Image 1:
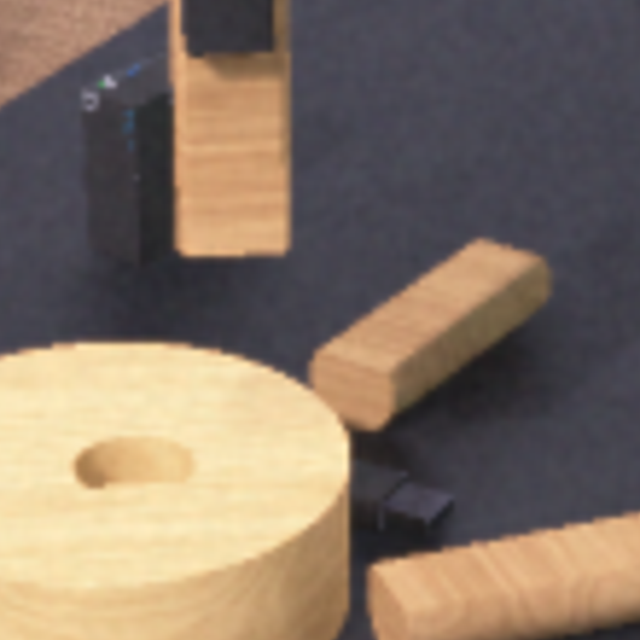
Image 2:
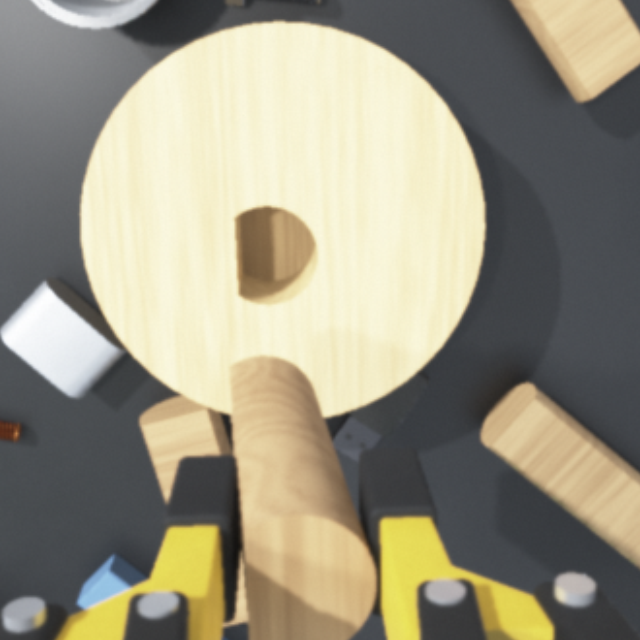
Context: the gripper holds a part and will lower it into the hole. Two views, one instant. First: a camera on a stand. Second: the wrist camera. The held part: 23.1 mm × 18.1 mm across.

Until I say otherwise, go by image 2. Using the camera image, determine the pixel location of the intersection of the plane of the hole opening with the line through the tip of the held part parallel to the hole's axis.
(267, 337)
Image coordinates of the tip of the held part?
(262, 407)
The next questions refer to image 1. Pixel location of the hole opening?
(134, 465)
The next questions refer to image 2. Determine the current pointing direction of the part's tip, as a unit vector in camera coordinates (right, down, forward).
[-0.13, -0.27, 0.95]
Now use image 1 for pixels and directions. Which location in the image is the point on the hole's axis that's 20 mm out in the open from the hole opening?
(131, 382)
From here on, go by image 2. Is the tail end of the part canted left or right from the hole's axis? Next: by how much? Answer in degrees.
right, 5°
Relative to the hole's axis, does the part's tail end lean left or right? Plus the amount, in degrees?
right, 5°
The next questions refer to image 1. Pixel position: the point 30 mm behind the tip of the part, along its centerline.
(231, 101)
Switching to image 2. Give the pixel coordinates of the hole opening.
(267, 256)
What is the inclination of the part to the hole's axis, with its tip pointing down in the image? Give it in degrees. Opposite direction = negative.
0
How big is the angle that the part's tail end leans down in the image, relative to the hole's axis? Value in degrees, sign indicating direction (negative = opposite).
0
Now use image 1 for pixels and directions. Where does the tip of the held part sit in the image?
(234, 243)
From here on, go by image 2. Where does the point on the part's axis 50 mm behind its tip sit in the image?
(282, 520)
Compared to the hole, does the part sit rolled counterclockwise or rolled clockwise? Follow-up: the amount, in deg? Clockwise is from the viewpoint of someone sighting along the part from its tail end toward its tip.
0°
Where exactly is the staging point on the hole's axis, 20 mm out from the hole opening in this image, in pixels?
(265, 273)
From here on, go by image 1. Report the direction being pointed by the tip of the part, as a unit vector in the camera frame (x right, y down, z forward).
[0.04, 0.89, 0.45]
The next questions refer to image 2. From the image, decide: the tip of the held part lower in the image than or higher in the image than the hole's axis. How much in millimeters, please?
lower, 22 mm
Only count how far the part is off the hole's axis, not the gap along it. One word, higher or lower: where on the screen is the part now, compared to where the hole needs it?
lower
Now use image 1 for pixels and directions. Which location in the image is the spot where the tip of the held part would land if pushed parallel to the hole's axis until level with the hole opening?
(238, 461)
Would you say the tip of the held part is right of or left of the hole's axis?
right
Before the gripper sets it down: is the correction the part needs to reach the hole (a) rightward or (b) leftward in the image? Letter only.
b
